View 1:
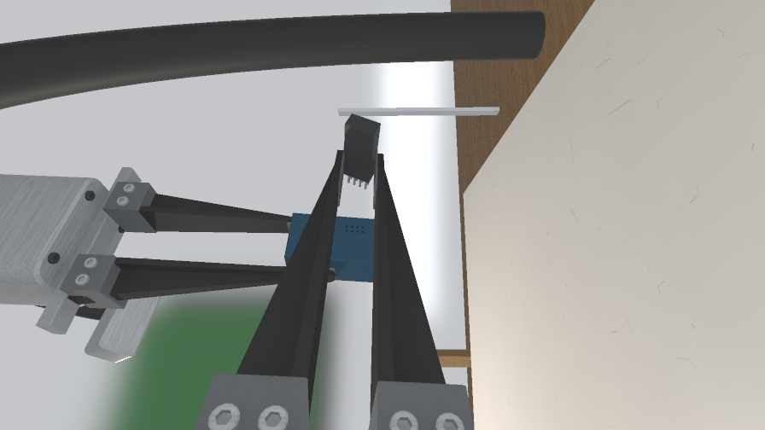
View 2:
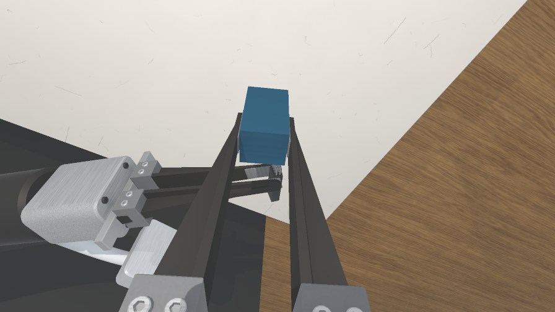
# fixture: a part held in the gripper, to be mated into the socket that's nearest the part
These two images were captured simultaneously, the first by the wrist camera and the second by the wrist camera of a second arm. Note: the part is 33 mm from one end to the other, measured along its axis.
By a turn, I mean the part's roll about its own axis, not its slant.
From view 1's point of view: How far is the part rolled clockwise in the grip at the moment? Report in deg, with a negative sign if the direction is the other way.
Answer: +20

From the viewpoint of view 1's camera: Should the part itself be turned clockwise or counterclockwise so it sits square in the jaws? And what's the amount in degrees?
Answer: Counterclockwise, 20°

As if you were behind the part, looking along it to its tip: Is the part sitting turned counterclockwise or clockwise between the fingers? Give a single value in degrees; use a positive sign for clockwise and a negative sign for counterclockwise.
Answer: +20

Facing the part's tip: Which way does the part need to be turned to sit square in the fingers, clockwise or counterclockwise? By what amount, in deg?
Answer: Clockwise, 20°
